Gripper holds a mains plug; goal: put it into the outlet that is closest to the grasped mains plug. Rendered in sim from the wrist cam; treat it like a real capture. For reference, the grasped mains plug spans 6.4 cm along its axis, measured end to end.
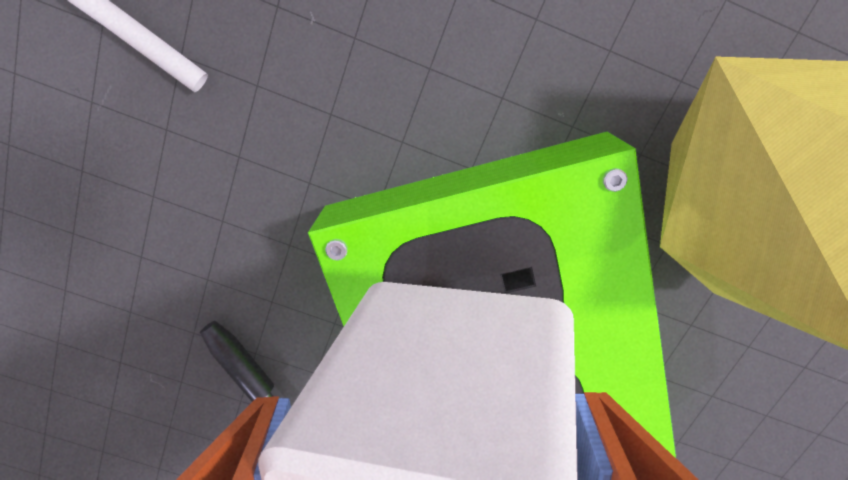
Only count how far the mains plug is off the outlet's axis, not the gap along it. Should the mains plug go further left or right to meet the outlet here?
left

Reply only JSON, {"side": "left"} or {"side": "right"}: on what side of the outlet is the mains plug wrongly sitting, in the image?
{"side": "right"}

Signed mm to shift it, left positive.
0.7 mm

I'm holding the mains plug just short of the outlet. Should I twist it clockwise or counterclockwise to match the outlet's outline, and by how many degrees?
Counterclockwise, 14 degrees.

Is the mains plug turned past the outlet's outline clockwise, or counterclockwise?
clockwise

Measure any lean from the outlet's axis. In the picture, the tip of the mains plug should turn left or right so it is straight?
left

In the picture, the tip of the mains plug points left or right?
right

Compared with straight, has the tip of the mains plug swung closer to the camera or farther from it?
closer

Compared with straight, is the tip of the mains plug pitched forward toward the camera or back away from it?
The tip is pitched forward toward the camera.

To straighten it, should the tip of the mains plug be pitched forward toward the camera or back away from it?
The tip should be pitched back away from the camera.
